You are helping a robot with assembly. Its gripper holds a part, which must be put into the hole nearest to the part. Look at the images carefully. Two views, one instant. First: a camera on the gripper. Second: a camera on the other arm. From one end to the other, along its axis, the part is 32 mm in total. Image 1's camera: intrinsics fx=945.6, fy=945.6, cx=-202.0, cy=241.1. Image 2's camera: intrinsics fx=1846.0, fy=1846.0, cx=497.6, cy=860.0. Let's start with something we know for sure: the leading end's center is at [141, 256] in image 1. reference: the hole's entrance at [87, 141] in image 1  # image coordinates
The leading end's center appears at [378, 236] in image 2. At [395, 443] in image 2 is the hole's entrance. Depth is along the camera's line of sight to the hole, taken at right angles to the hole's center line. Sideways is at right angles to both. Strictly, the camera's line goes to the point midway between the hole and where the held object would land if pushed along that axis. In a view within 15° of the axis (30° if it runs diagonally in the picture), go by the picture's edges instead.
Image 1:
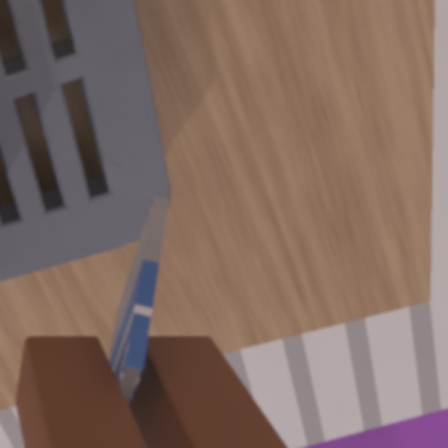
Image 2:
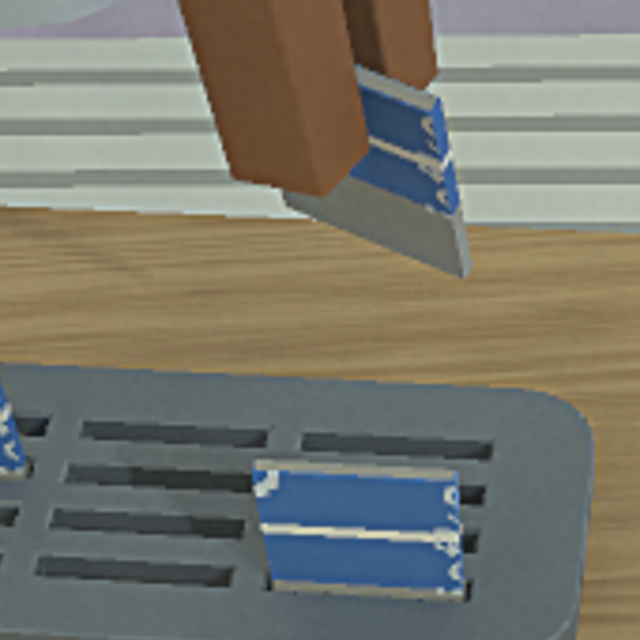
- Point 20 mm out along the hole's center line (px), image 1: [116, 207]
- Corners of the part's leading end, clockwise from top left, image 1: [153, 195], [169, 198], [131, 311], [117, 308]
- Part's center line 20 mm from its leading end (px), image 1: [124, 355]
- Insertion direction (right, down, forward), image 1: [0.01, -0.61, 0.79]
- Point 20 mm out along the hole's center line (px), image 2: [383, 322]
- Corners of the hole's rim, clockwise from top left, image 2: [303, 429], [492, 439], [489, 458], [299, 448]
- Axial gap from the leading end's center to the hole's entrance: 32 mm
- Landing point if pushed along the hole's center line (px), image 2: [398, 441]
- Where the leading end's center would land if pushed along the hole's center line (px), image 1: [90, 142]
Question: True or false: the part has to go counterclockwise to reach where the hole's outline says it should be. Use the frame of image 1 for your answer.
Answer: True.
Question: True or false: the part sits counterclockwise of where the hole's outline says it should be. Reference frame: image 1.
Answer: False.
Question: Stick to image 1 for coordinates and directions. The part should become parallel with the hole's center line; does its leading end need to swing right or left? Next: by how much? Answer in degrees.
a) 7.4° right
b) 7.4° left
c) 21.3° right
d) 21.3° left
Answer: d
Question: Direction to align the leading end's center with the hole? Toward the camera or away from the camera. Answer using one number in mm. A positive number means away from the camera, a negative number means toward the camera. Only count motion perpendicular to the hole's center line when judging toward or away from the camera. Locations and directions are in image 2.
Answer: 0
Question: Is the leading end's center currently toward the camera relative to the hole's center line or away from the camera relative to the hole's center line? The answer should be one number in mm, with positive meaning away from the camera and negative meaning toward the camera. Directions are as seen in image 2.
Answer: 0
